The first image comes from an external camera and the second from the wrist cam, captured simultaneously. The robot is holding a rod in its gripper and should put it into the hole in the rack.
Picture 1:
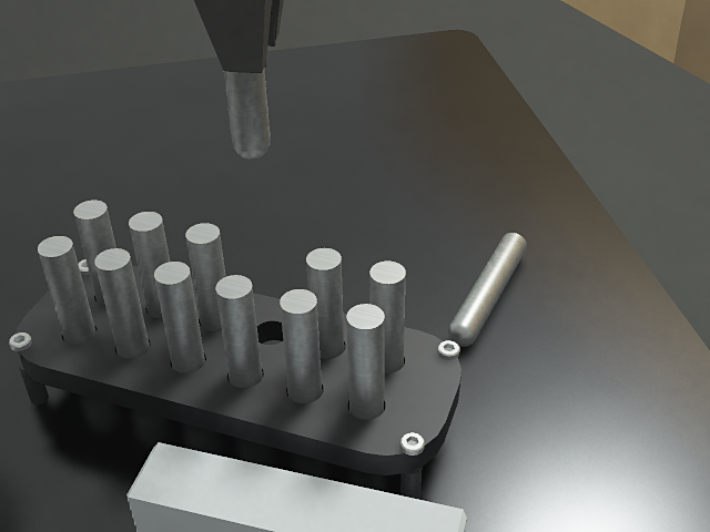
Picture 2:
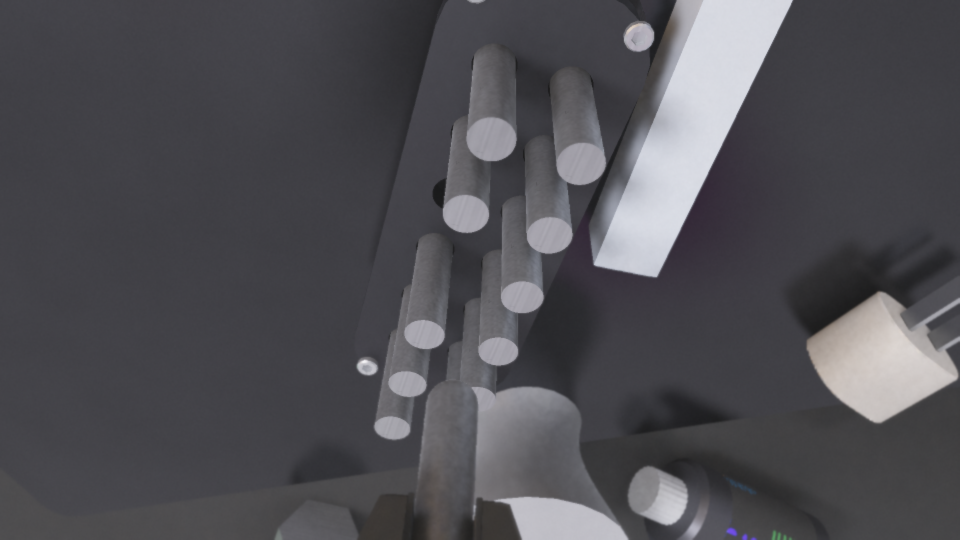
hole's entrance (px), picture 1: [270, 332]
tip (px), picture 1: [252, 155]
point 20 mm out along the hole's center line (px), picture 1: [265, 275]
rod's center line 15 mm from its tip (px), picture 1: [246, 97]
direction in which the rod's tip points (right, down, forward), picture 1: [0.02, 0.77, 0.64]
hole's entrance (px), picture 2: [452, 194]
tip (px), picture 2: [453, 386]
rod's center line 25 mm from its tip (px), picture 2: [443, 518]
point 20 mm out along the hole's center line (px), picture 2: [446, 248]
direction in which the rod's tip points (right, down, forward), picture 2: [0.03, -0.64, 0.77]
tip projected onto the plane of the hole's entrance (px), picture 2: [469, 192]
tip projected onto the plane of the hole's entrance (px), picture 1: [271, 342]

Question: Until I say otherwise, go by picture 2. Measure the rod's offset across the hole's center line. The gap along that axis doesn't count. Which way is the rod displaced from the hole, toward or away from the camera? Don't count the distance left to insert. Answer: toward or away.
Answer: toward

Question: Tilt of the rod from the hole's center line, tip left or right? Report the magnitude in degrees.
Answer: 0°
